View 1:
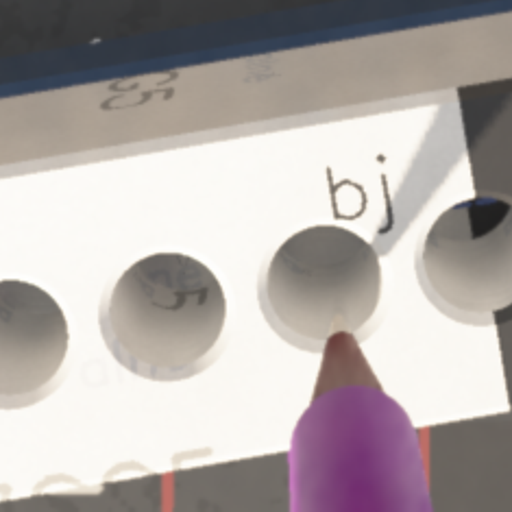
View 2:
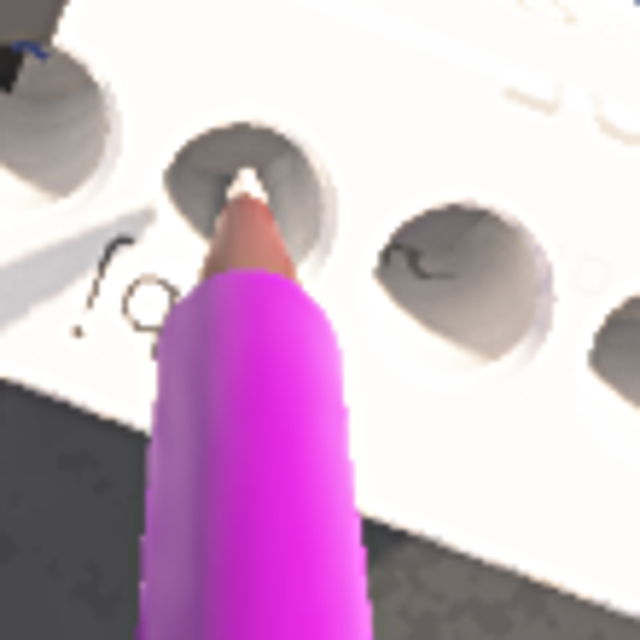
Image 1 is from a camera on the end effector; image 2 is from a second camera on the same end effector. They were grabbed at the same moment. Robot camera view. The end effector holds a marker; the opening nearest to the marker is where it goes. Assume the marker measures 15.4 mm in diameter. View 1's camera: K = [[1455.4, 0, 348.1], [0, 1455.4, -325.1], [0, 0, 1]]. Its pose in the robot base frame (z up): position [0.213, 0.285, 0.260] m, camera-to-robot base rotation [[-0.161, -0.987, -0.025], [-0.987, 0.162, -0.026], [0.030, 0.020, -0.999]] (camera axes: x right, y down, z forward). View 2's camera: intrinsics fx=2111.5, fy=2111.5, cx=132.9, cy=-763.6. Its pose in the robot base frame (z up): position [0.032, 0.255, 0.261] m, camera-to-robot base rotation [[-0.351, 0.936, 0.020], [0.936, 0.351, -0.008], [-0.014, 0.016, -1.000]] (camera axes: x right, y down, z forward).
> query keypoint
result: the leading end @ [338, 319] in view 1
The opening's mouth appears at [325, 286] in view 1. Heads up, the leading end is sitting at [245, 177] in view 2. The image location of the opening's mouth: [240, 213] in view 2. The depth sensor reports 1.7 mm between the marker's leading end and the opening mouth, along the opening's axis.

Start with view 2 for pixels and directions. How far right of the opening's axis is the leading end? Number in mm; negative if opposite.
0.8
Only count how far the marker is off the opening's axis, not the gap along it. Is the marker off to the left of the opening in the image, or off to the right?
It's off to the right.
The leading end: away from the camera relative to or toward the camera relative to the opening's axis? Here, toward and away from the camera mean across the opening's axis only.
toward
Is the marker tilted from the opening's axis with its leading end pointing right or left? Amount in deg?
right, 2°
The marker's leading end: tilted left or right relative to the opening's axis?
right
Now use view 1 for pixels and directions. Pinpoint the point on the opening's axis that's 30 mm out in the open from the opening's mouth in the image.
[328, 394]
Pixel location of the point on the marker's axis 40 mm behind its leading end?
[357, 479]
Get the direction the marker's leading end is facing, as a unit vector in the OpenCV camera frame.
[-0.06, -0.01, 1.00]
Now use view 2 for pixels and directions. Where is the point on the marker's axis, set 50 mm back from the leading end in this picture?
[251, 480]
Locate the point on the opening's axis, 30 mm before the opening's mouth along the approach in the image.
[253, 383]
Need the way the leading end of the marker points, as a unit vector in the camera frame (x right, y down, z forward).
[0.04, -0.01, 1.00]
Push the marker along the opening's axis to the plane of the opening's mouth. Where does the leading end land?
[244, 169]
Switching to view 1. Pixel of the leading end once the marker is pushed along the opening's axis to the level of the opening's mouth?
[337, 314]
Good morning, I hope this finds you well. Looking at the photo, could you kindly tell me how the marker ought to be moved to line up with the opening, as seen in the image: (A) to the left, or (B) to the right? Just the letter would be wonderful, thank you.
A
